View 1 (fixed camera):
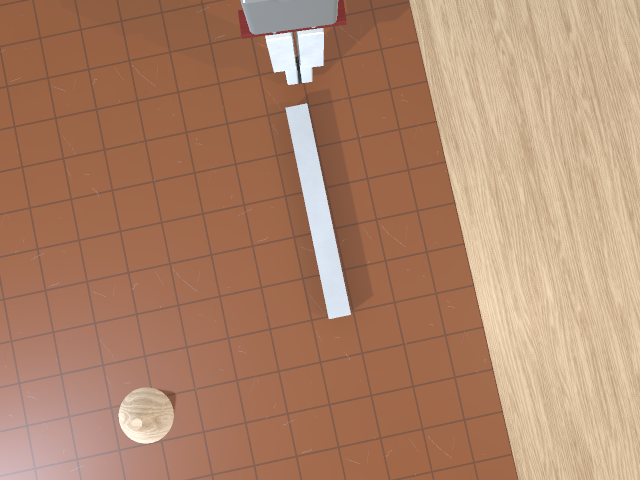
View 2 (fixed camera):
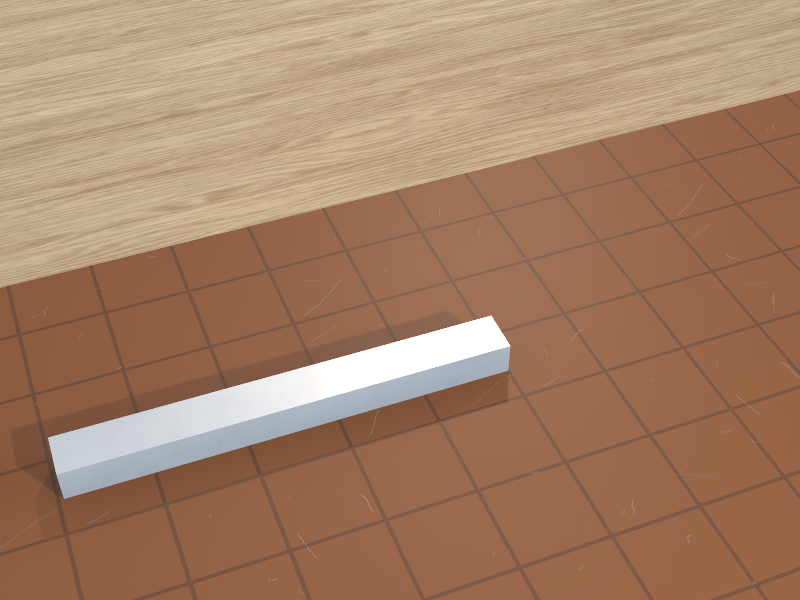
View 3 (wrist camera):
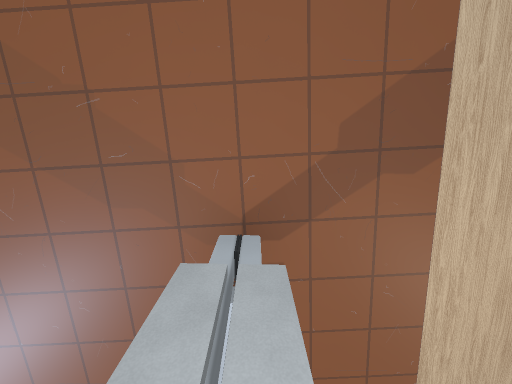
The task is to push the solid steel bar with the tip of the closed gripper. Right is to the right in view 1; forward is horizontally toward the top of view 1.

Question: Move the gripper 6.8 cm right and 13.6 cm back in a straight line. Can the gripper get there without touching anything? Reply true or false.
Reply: false
